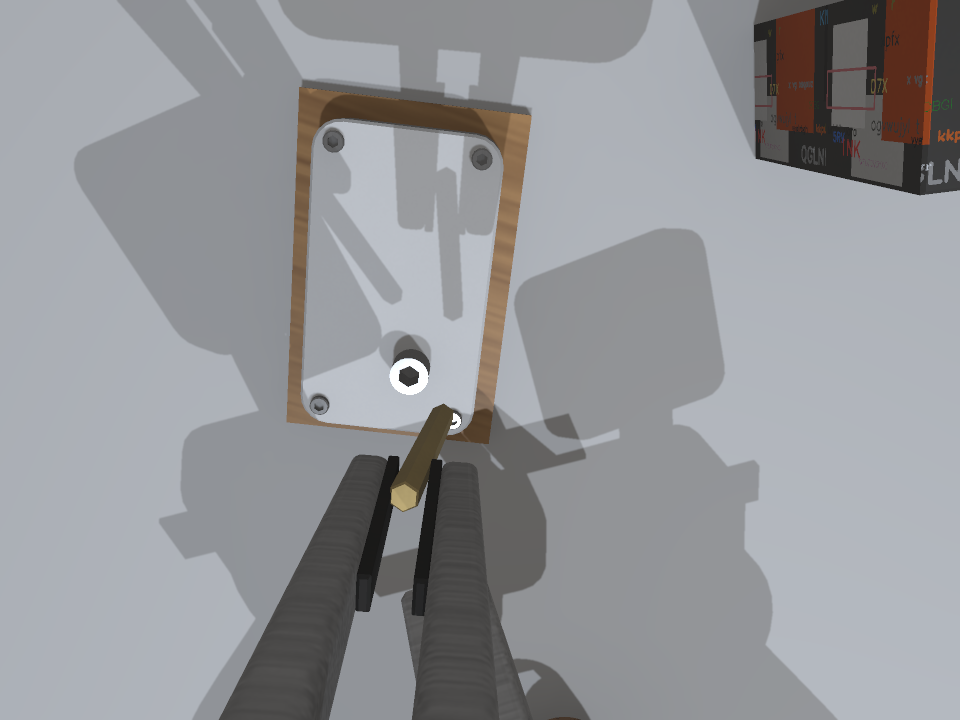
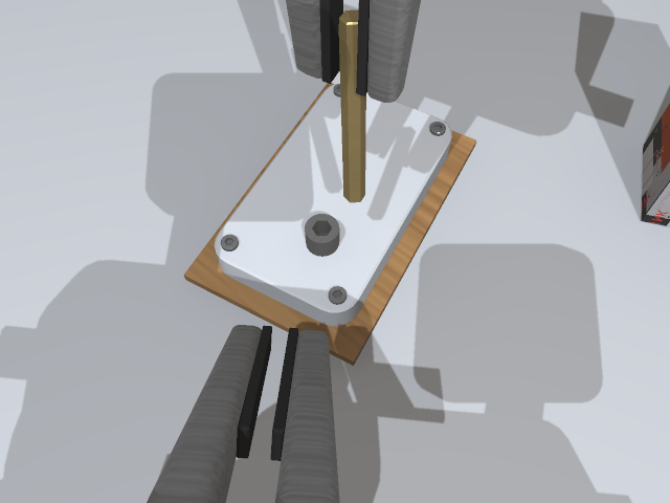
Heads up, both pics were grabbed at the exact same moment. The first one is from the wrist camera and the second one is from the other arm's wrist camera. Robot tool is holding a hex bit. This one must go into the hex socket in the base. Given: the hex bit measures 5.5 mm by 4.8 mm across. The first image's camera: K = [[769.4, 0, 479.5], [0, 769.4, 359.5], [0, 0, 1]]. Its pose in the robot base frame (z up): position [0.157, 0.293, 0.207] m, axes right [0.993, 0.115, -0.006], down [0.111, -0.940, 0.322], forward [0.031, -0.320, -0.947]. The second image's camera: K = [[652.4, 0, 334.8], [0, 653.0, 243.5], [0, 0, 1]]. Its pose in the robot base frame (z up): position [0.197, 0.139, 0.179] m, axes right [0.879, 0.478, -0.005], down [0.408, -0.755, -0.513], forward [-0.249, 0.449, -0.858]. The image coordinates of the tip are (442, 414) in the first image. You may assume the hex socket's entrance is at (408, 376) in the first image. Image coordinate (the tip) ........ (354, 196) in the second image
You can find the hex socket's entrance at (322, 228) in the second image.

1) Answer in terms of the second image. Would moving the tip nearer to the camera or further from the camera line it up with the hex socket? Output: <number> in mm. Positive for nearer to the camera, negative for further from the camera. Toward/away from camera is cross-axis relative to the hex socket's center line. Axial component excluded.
-4.7
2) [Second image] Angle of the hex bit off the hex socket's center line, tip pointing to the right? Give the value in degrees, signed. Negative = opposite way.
1
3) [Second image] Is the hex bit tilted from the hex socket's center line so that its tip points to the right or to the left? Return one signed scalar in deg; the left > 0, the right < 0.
-1
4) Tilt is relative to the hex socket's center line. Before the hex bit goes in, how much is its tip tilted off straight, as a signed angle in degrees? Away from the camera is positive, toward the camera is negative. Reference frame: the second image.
-8°
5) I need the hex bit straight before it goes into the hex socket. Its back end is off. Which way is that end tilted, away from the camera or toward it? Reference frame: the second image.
Away from the camera.
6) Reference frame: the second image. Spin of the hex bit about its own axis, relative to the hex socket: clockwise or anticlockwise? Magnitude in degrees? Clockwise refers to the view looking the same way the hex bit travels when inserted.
2° anticlockwise
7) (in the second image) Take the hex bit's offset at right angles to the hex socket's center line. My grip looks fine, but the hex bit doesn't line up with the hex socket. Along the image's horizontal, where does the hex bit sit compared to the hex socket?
To the right of it.
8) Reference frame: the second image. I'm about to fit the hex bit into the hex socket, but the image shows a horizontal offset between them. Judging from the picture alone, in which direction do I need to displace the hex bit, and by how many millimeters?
Left, 8.7 mm.
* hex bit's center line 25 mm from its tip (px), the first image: (426, 449)
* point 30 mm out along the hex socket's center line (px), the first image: (396, 423)
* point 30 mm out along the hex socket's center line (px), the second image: (319, 162)
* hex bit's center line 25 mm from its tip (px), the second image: (353, 119)
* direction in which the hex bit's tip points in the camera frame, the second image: [0.03, 0.63, 0.78]
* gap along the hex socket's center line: 22.3 mm
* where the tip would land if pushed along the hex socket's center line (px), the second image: (352, 242)
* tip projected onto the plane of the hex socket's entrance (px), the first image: (447, 380)
